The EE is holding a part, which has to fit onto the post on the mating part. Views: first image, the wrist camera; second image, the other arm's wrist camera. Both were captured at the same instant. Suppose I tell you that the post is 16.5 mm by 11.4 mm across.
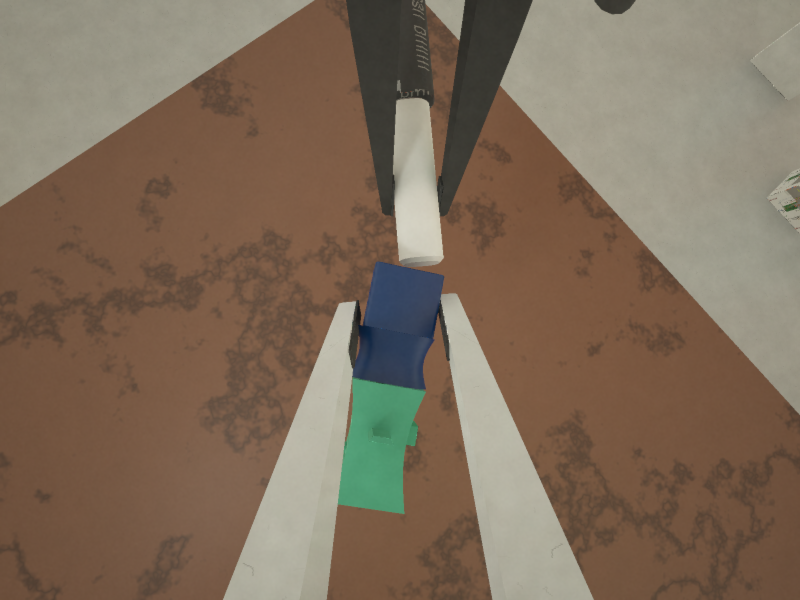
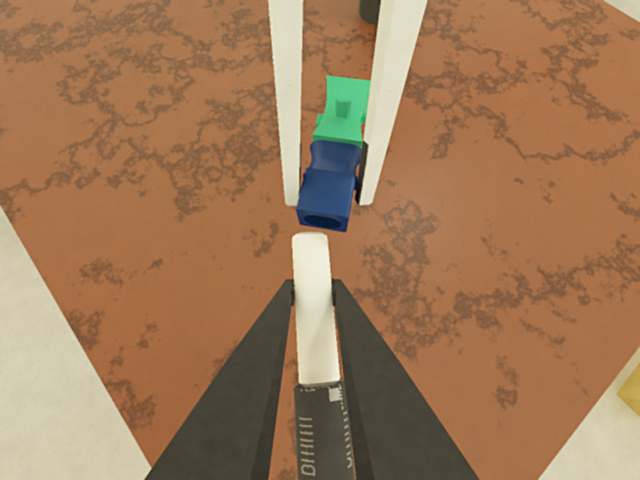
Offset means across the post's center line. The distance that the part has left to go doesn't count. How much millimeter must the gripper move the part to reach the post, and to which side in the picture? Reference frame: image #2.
6.4 mm to the left
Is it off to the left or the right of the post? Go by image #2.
right
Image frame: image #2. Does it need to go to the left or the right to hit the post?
left
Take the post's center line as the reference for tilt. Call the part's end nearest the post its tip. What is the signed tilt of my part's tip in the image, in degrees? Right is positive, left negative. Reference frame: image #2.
-15.2°
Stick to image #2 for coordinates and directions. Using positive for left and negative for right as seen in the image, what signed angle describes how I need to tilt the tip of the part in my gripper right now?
-15.2°
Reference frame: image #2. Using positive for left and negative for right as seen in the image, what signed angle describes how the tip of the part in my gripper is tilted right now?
15.2°
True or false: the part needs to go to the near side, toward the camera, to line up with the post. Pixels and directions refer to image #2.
False
